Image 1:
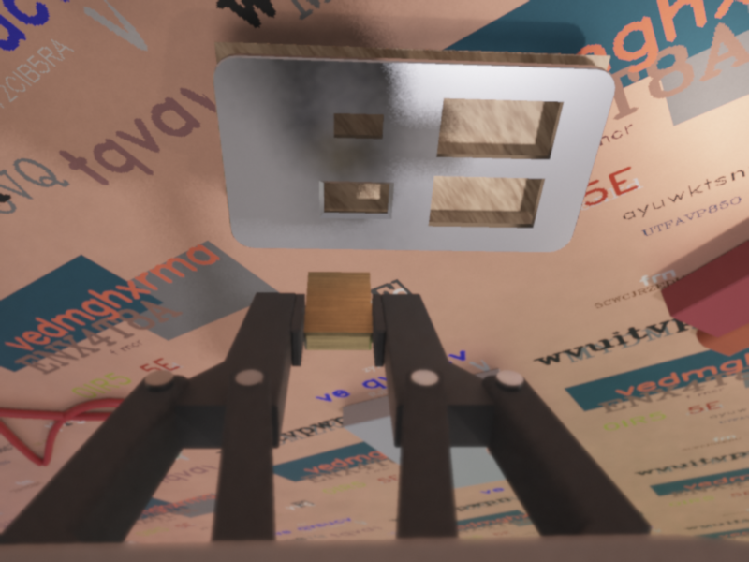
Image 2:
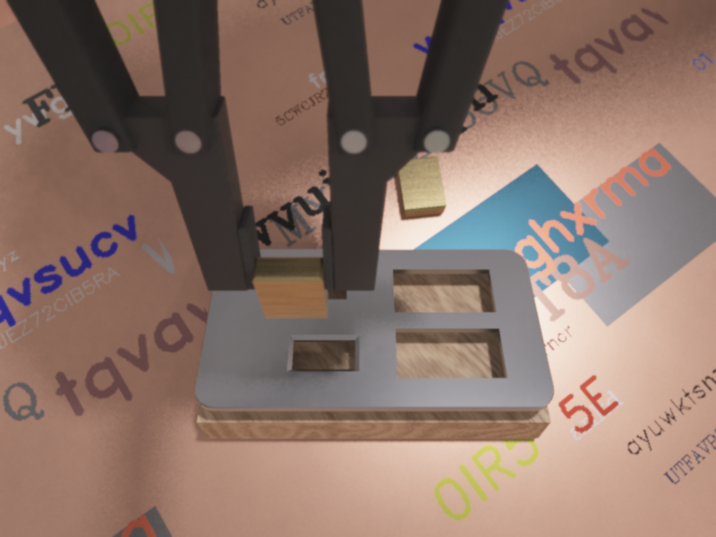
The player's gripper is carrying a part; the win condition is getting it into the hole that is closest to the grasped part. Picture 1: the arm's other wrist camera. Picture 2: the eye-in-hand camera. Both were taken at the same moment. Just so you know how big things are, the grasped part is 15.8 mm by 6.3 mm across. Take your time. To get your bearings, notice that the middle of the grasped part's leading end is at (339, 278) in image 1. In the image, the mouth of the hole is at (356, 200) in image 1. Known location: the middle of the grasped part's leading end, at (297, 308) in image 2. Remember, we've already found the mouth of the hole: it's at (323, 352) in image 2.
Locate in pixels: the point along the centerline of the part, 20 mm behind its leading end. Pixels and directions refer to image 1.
(338, 337)
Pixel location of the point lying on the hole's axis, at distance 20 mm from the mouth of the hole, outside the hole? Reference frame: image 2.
(320, 320)
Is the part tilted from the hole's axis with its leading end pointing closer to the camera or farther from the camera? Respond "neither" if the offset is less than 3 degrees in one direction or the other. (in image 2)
Farther
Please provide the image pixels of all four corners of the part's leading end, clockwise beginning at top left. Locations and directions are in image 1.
(310, 271), (367, 272), (366, 286), (311, 285)
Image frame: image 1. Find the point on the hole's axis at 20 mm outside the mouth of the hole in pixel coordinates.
(357, 236)
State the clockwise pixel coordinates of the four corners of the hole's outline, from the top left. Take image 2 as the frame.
(293, 338), (355, 338), (355, 367), (291, 367)
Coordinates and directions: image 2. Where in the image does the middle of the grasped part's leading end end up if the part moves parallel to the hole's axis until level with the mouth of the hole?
(307, 365)
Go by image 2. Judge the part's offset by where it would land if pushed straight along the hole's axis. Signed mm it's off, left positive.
5.6 mm
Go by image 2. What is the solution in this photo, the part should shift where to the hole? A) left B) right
B
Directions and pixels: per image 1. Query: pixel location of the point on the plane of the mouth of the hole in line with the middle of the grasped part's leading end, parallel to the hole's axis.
(339, 213)
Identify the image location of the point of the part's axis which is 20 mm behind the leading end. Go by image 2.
(289, 271)
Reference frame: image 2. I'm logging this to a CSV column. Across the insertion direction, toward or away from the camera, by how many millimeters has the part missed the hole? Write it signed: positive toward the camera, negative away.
3.6
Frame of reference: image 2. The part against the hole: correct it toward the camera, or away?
away
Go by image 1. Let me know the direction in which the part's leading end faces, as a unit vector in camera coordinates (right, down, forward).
[-0.04, -0.69, 0.73]
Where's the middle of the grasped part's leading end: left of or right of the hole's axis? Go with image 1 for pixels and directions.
Left
